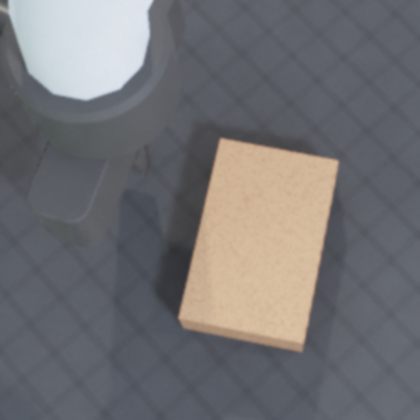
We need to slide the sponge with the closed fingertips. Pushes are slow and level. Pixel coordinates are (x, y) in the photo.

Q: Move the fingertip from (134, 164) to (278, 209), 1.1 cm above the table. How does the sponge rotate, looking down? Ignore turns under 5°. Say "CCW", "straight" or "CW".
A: CW
